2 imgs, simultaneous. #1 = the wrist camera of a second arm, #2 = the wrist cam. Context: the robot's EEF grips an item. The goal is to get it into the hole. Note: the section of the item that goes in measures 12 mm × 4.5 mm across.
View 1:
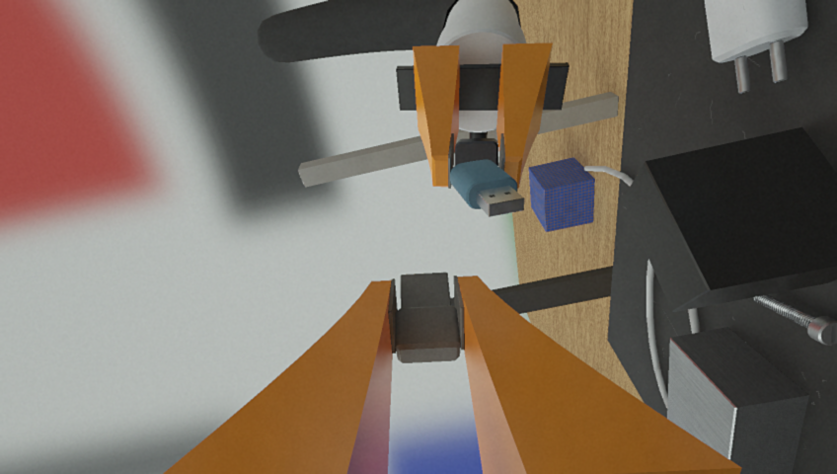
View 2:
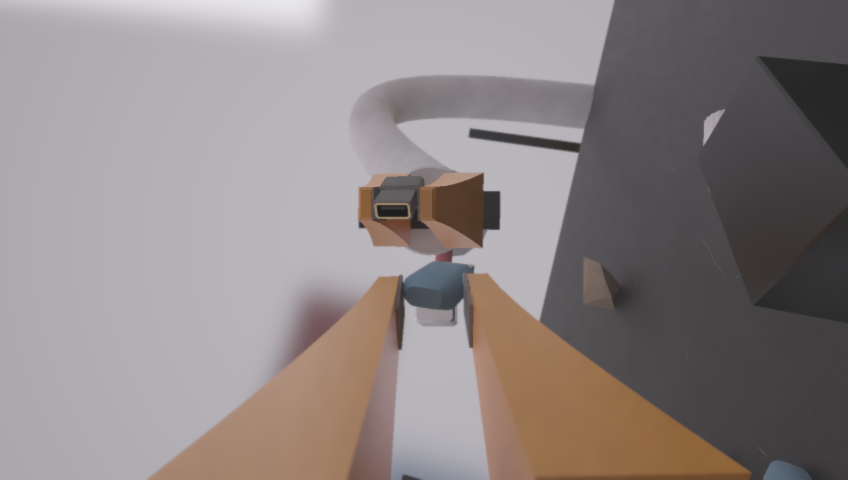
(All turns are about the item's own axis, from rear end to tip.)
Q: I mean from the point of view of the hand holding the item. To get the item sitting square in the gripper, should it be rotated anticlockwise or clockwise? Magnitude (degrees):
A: anticlockwise, 4.5 degrees
